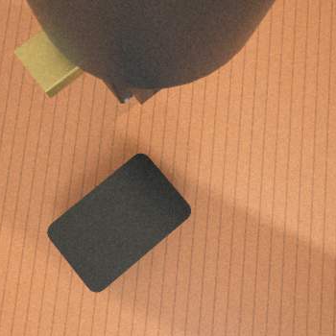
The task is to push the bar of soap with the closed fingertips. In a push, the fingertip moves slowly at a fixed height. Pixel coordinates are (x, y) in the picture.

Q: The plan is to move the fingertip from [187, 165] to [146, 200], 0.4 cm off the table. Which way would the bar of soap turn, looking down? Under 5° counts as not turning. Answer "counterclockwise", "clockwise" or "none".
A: none
